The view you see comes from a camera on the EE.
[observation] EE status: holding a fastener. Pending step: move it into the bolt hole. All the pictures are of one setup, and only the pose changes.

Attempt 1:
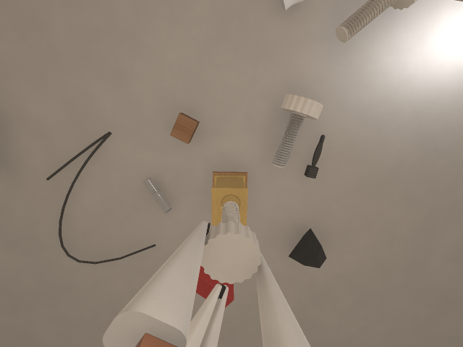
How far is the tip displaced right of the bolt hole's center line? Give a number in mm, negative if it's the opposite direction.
0.1
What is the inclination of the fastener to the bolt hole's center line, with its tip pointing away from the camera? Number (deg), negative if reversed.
0
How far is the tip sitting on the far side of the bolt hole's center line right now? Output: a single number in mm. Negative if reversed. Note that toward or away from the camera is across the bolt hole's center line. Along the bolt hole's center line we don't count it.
-0.2
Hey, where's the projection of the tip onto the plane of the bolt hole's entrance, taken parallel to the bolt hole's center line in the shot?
(230, 203)

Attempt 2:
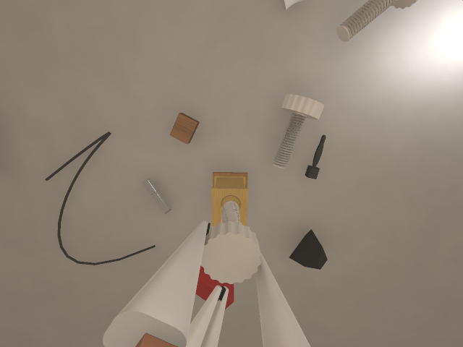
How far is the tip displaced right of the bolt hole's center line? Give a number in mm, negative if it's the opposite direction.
0.0
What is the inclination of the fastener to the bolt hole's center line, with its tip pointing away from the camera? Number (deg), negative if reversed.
0
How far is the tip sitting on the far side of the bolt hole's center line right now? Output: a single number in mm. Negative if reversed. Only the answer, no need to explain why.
0.0
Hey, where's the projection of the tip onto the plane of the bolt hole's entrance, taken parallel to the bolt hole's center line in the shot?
(230, 204)

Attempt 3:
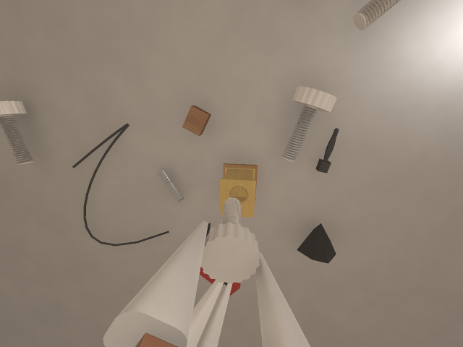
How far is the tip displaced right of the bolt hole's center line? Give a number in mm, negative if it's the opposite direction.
-5.7
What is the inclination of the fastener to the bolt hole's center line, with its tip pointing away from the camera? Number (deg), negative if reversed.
-2
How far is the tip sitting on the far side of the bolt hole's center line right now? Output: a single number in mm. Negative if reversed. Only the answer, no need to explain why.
2.7
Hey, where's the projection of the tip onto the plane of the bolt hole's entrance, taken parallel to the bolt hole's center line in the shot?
(233, 196)

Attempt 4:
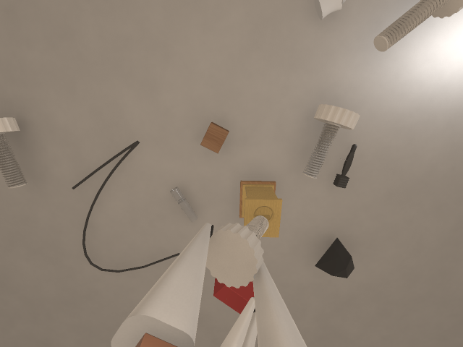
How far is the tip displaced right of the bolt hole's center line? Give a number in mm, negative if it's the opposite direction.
-5.9
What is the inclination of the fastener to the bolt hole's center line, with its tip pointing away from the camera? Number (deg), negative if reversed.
17
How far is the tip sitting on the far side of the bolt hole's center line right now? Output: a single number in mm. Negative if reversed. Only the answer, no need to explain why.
2.6
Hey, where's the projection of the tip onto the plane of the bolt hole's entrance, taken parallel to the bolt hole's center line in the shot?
(259, 218)

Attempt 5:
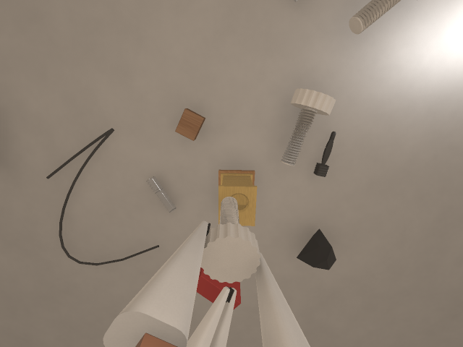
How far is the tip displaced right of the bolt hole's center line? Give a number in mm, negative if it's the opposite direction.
-11.1
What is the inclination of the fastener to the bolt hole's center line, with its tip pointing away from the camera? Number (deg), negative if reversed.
-5
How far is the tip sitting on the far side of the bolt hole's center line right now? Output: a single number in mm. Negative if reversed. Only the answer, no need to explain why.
-1.2
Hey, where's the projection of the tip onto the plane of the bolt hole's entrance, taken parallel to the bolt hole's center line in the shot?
(229, 202)

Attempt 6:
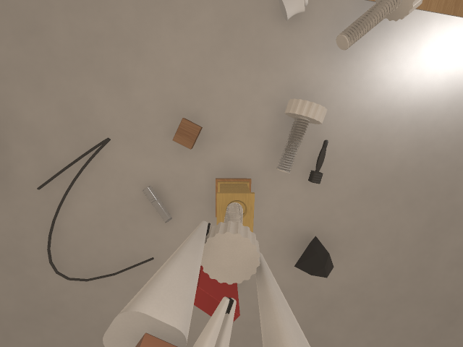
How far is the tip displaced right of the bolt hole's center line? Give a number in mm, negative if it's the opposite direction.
-2.2
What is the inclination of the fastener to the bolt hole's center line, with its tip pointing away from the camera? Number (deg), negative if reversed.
-2
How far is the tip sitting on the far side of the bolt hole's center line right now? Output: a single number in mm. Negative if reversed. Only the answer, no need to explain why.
-1.6
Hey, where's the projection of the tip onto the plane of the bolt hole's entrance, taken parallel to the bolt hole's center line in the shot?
(234, 209)

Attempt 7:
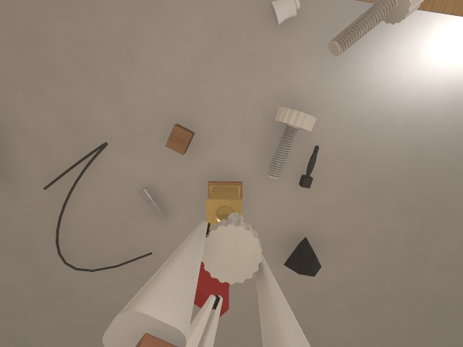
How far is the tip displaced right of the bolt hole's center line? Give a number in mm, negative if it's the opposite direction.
12.6
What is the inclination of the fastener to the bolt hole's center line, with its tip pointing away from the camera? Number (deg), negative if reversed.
12
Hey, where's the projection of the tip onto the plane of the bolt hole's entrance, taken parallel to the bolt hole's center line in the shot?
(235, 215)
